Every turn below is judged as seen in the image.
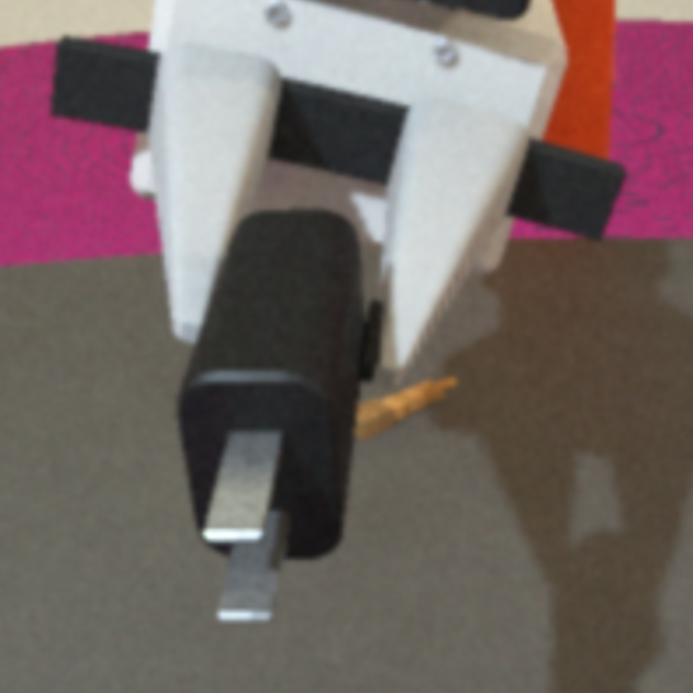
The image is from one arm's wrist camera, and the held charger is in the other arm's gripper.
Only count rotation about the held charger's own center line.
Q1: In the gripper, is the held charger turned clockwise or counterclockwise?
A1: Counterclockwise

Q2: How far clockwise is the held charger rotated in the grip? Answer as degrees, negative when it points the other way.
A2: -15.5
